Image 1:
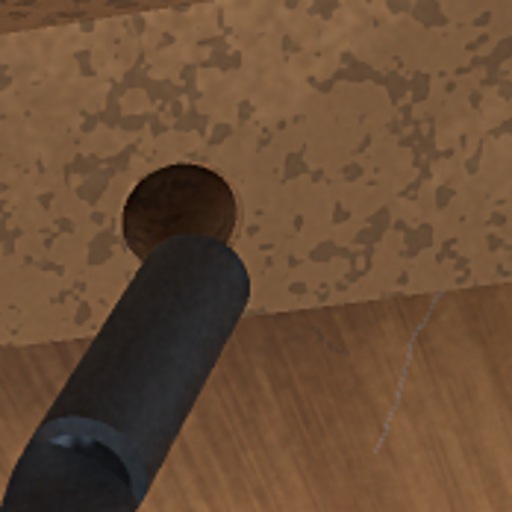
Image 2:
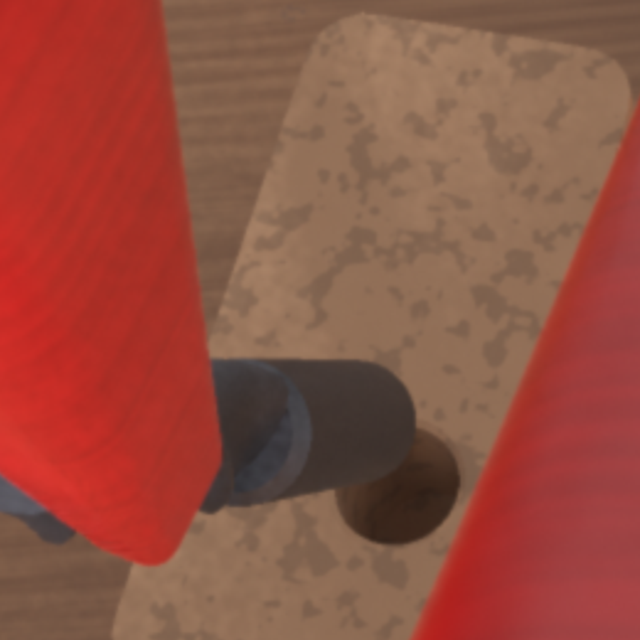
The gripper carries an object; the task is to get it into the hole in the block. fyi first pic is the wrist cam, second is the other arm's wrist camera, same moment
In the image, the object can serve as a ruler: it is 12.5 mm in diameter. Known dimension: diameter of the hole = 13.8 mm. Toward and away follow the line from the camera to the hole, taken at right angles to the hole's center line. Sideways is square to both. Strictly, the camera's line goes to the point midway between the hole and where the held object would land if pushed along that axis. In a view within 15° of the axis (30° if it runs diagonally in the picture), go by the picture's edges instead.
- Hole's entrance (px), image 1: (179, 220)
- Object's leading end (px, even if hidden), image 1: (197, 278)
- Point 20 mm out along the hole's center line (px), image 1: (200, 287)
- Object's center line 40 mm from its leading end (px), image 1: (85, 471)
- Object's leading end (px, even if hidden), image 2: (359, 421)
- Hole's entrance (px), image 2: (395, 482)
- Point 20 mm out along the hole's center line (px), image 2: (358, 414)
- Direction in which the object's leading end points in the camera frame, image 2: [0.16, 0.03, 0.99]
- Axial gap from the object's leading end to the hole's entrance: 18.2 mm
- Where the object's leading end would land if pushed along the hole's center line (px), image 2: (393, 482)
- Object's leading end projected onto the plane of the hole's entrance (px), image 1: (178, 218)
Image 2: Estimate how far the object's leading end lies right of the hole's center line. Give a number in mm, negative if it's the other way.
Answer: -0.3
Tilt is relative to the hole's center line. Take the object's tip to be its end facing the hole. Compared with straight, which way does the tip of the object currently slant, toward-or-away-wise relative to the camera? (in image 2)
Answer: Away from the camera
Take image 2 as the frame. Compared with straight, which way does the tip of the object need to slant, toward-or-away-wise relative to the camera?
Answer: Toward the camera
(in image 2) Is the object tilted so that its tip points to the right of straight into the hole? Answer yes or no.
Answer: yes
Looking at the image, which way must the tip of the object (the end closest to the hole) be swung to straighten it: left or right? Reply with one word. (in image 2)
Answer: left
